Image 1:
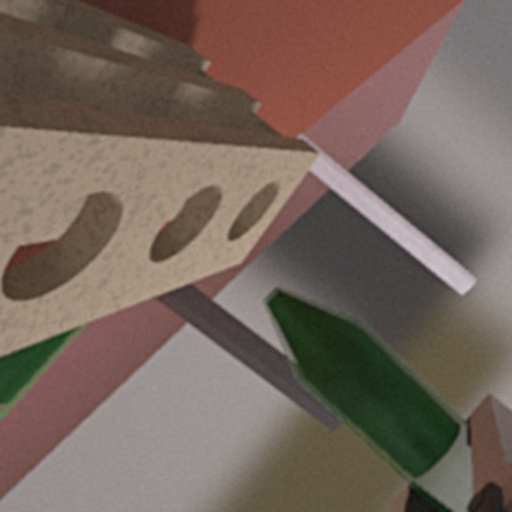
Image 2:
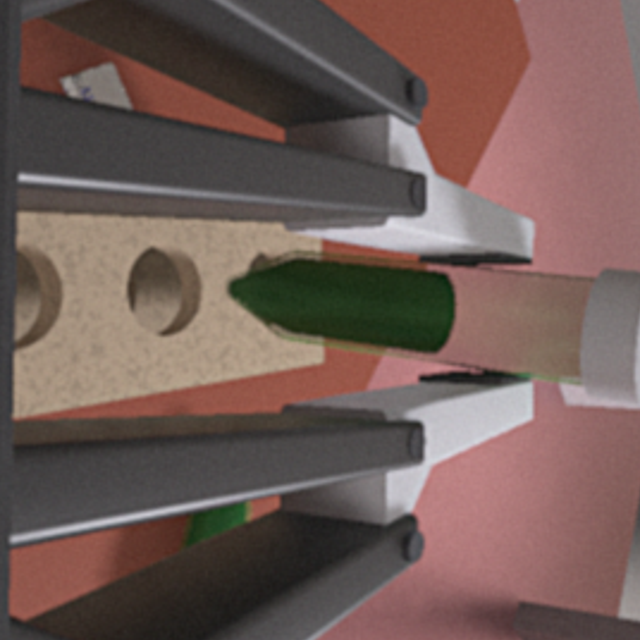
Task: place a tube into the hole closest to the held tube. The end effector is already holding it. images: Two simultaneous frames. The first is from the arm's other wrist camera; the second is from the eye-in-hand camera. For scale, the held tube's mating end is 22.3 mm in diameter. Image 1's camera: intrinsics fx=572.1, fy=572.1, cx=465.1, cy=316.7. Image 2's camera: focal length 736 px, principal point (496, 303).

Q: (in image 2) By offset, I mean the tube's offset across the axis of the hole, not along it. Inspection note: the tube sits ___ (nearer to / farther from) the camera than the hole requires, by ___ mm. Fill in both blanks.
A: Nearer to, 4.1 mm

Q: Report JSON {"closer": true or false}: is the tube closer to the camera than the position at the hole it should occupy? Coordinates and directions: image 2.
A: {"closer": true}

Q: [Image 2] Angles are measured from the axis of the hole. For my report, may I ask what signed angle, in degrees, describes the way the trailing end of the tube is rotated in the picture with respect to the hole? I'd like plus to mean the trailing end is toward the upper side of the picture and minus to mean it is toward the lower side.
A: -6.2°

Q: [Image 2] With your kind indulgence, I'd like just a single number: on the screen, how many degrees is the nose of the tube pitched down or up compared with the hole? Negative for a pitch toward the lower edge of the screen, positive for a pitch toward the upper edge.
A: +6.2°
